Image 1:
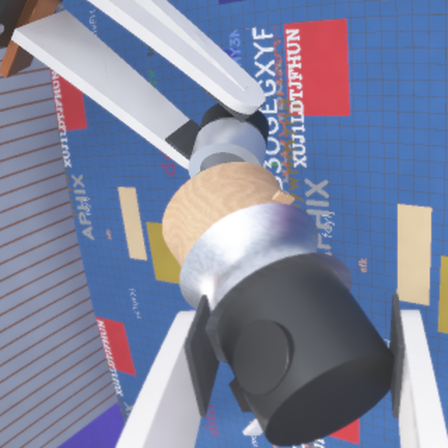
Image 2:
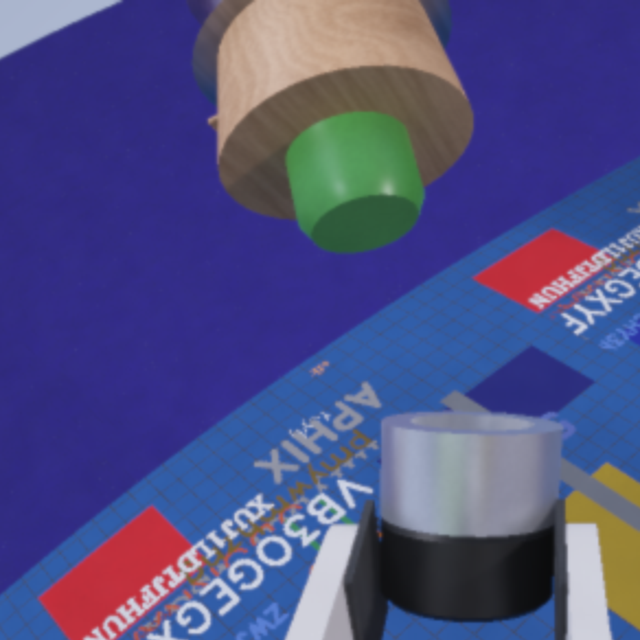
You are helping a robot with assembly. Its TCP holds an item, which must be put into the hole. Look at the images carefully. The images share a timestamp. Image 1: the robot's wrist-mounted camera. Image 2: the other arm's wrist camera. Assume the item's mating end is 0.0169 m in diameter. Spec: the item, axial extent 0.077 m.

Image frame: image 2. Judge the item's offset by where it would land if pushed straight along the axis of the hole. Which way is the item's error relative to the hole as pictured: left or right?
Left

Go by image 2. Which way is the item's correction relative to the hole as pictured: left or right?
Right

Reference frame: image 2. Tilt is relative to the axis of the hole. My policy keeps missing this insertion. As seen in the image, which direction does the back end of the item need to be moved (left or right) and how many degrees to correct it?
Right, 15 degrees

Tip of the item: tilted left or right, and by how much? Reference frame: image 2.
Right by 15°

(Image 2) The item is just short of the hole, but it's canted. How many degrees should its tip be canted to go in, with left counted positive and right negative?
+15°

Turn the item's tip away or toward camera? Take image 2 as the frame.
away

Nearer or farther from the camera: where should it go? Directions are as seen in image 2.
farther

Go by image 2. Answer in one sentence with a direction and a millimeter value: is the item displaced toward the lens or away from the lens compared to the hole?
It is displaced 8.1 mm toward the lens.
